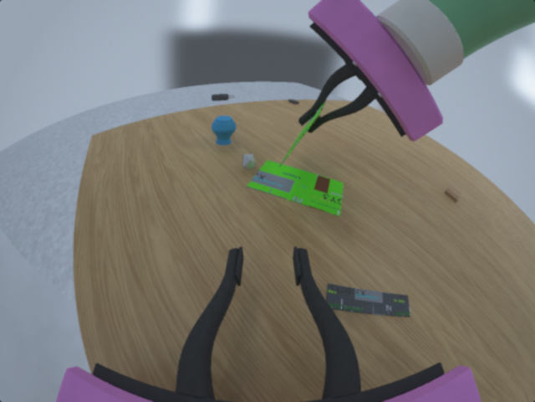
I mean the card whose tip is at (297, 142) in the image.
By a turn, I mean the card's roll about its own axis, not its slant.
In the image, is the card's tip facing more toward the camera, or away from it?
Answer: toward
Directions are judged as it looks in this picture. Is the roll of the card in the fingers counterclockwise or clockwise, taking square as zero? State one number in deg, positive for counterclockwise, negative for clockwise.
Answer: +12.2
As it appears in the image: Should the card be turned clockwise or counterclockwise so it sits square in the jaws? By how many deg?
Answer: 12.2 deg clockwise
